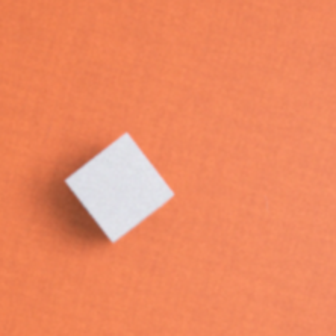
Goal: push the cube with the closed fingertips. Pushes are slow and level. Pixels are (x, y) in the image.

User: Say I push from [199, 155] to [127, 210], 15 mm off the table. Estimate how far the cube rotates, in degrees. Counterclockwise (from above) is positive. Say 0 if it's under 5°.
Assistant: -56
